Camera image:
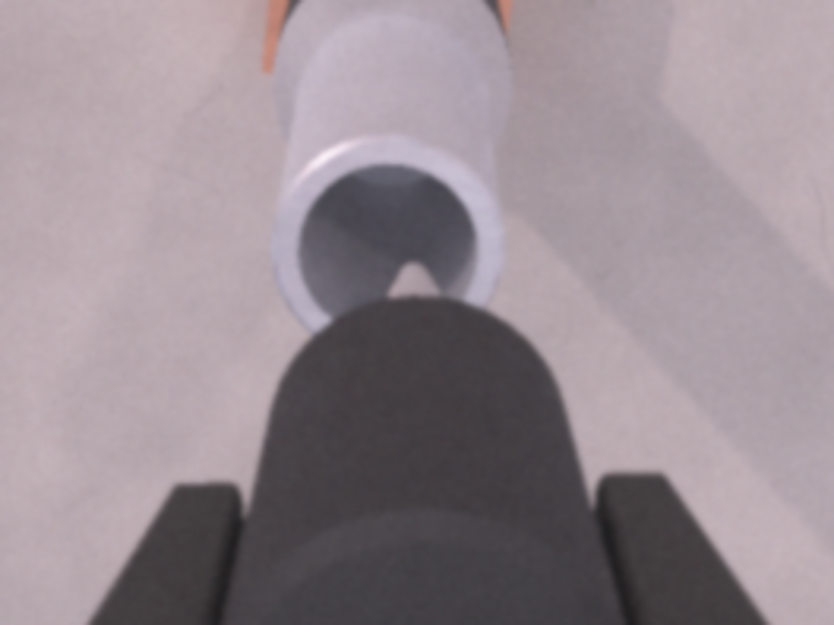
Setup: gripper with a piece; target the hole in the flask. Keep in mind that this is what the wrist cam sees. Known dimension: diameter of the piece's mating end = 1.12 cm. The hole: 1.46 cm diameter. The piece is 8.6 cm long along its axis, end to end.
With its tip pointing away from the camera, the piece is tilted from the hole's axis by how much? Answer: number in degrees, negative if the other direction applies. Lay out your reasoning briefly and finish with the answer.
If it were straight, the piece would be seen about 18° from end-on
It's seen about 12° from end-on
Its tail end leans 18 - 12 = 6° toward the camera, so its tip points away from the camera
Answer: 6
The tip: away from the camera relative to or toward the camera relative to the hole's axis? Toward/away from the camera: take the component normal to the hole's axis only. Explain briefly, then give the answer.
Tip at (414, 277), hole at (387, 252)
Gap along the axis ≈ 3.4 mm
Pushed straight in, it lands at (413, 264)
Its miss has a component of 11.2 px away from the camera
Scale that way ≈ 11.96 px/mm
Offset = 11.2 / 11.96 = 0.9 mm
Answer: Away
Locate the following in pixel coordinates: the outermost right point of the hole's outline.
(478, 252)
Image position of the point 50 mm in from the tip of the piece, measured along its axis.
(418, 464)
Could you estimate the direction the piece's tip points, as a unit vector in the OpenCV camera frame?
[0.02, -0.38, 0.93]
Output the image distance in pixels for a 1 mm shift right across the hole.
12.4
